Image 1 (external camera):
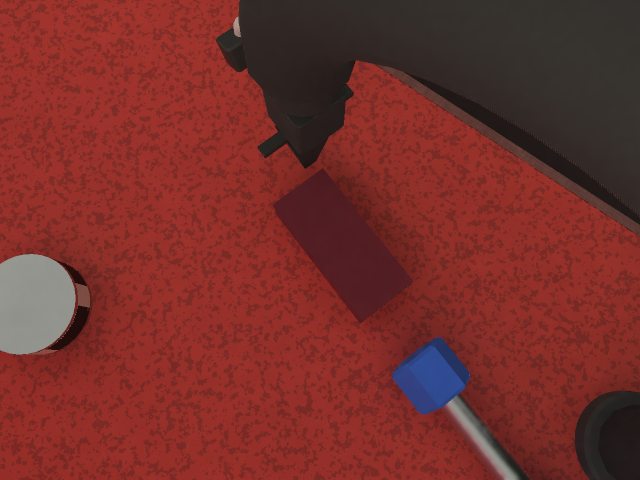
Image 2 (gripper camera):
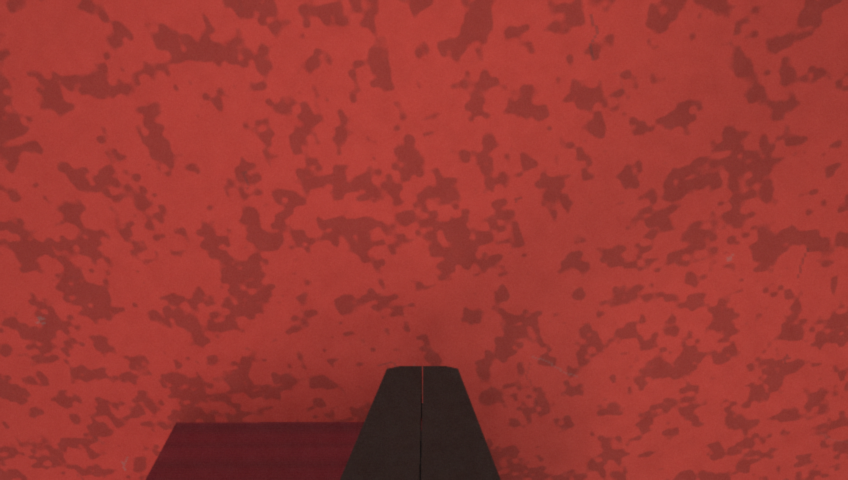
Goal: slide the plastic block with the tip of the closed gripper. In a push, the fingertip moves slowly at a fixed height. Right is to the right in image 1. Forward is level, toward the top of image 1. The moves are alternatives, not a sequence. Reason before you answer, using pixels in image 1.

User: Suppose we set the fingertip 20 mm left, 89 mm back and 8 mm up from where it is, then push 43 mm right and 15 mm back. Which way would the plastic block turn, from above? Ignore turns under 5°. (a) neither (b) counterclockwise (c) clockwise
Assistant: Center of mass: (341, 246)
Path: (286, 255) to (334, 272)
Looking along the push, its line passes 24 mm right of the center of mass.
Pushing on the right turns it counterclockwise.
Answer: b

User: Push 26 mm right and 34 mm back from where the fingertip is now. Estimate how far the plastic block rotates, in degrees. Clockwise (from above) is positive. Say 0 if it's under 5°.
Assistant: Center of mass: (341, 246)
Path: (309, 163) to (337, 199)
Looking along the push, its line passes 26 mm left of the center of mass.
Pushing on the left turns it clockwise.
Answer: 6

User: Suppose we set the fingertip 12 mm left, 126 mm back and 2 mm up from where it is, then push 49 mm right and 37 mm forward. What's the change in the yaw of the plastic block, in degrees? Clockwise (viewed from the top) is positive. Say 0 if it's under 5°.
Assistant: Center of mass: (341, 246)
Path: (295, 297) to (349, 256)
Looking along the push, its line passes 10 mm right of the center of mass.
Pushing on the right turns it counterclockwise.
Answer: -18
